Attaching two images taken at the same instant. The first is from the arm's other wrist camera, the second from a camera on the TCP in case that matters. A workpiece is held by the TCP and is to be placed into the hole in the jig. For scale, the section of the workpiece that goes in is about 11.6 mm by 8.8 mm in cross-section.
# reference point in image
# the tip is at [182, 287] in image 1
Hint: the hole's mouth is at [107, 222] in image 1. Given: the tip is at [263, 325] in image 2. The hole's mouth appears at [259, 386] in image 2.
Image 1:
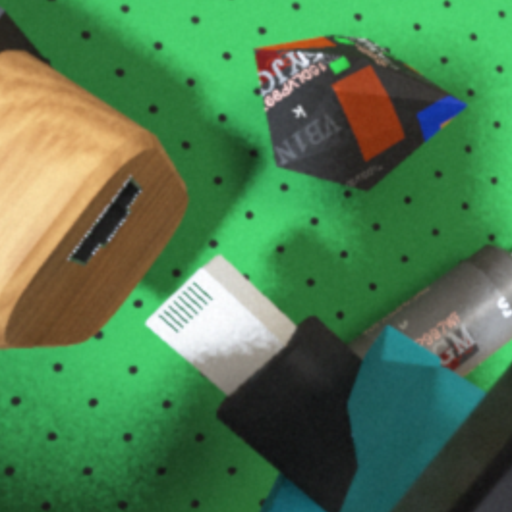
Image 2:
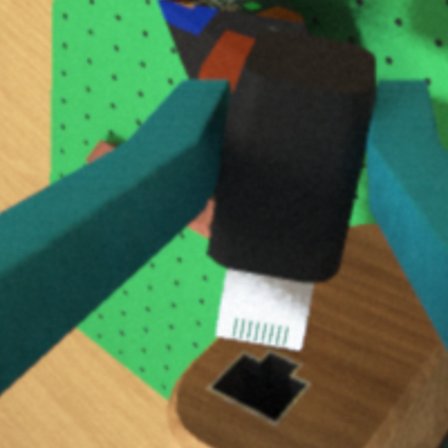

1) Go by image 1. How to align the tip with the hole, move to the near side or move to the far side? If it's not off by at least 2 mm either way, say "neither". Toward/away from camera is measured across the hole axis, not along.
neither
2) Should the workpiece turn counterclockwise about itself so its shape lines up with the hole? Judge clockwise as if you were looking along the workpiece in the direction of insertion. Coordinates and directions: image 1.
no
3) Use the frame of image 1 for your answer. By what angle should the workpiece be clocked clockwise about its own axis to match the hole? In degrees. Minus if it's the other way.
28
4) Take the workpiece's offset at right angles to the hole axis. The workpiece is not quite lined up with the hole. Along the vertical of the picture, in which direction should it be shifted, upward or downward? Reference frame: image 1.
Upward
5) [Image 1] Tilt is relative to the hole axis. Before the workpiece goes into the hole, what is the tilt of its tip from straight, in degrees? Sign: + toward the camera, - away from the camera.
+6°
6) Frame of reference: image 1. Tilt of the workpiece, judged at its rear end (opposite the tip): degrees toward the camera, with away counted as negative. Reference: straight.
-6°
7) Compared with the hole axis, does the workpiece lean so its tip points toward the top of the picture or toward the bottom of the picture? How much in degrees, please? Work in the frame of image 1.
11 degrees up
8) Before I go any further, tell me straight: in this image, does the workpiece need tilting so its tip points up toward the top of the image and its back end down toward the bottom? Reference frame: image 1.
No
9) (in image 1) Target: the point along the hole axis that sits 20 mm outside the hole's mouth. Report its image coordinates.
[240, 303]
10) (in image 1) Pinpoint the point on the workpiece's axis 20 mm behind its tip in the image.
[290, 385]
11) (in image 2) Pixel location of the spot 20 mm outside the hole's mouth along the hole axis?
[247, 278]
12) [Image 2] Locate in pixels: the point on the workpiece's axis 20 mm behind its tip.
[284, 211]
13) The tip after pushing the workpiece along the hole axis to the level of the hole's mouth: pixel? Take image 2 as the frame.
[270, 392]
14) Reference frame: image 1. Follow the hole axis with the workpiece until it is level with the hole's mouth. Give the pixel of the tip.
[97, 235]
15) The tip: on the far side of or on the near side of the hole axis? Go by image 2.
near side
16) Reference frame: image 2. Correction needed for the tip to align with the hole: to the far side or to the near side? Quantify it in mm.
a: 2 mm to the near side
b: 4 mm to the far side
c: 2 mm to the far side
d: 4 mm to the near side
c
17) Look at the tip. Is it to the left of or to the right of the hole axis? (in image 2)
right
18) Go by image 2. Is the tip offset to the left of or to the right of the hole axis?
right
